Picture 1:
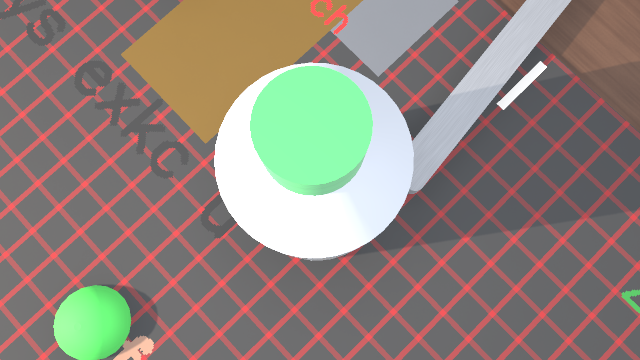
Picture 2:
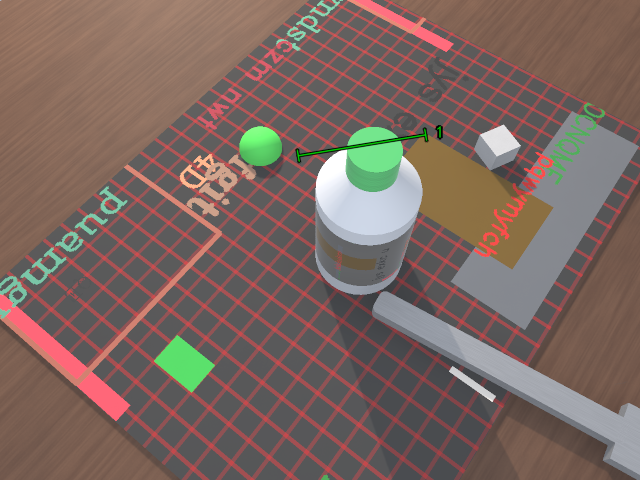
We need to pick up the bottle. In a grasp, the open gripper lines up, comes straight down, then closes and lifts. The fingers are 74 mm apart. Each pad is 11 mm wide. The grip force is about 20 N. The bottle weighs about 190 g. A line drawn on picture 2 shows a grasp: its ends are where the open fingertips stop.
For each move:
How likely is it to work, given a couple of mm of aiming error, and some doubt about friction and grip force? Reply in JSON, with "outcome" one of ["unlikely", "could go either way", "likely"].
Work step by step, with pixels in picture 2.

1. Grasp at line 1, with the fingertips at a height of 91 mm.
Open fingertips: (298, 155) and (425, 134)
Way in: clear.
The fingers overlap it by 5 mm from their tips.
They meet a corner or a slope.
That's too steep for friction to hold.
Answer: {"outcome": "unlikely"}
